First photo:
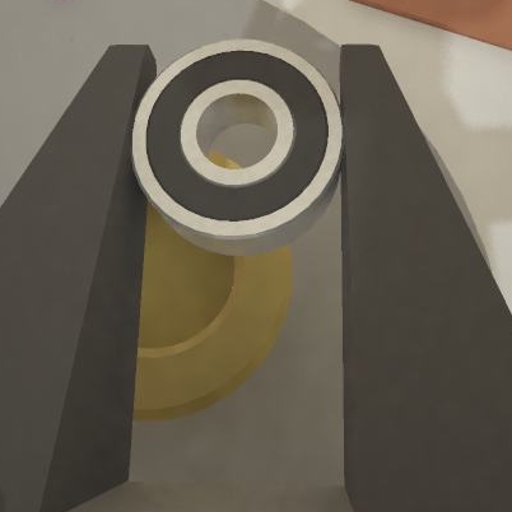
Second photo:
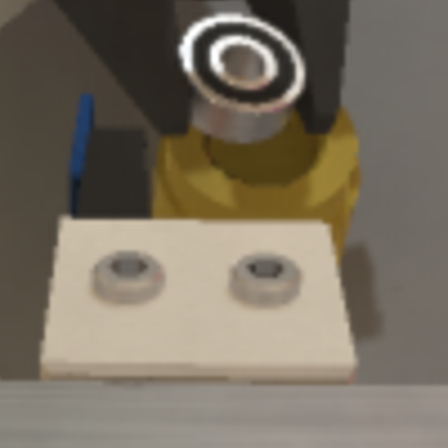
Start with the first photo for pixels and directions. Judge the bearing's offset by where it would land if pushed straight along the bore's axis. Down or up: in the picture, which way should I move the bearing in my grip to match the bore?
down
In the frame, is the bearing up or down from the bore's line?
It's up from the line in the frame.
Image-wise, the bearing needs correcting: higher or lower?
Lower
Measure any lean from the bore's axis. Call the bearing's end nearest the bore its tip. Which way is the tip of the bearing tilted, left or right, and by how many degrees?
Right, 9 degrees
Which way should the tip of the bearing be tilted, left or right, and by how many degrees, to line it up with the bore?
Left, 9 degrees
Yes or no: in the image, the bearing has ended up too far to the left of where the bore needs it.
No
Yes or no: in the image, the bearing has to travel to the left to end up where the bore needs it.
Yes
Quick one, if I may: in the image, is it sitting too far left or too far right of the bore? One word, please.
right
